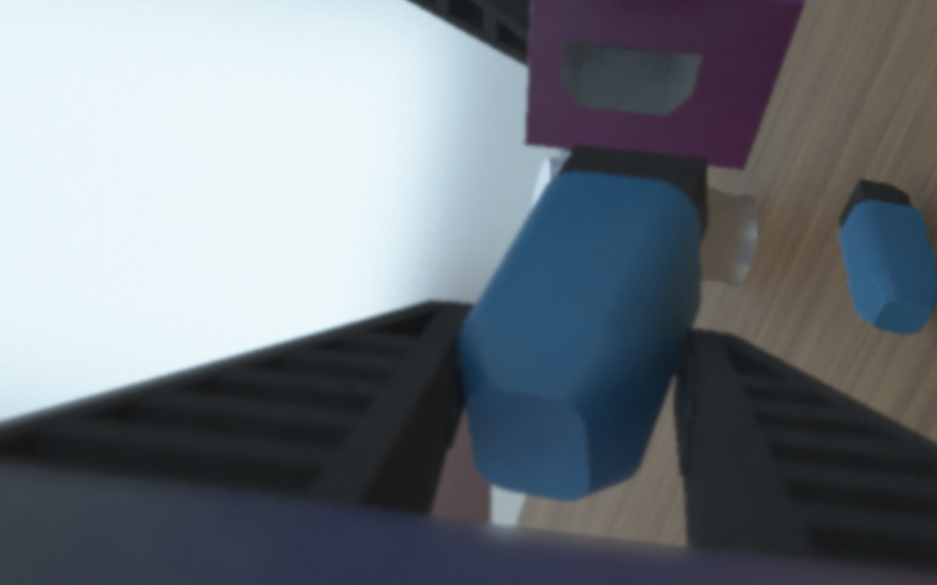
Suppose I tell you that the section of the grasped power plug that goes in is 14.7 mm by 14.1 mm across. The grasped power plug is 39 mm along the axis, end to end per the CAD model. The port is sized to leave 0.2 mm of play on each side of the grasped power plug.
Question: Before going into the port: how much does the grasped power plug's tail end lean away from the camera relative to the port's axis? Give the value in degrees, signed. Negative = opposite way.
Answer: -30

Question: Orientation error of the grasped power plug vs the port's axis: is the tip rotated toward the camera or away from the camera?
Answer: away

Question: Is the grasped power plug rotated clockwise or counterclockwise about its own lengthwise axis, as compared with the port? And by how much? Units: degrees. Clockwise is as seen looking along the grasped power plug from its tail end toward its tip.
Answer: counterclockwise, 13°

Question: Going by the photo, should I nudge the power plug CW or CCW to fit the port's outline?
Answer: Nudge it 13° CW.

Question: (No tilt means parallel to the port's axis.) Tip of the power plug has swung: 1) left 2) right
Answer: 2

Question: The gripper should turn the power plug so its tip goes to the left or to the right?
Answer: So the tip goes to the left.

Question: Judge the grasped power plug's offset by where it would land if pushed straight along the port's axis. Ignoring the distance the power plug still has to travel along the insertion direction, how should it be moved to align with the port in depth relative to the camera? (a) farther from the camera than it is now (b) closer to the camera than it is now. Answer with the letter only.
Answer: b

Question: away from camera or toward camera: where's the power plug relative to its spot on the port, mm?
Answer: away from camera, 1.5 mm
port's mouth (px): [627, 80]
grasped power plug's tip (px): [643, 205]
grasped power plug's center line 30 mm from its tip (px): [560, 378]
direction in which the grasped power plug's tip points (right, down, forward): [0.32, -0.50, 0.80]
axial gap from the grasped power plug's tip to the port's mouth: 14.5 mm
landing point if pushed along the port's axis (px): [653, 89]
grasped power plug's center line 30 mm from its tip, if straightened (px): [619, 476]
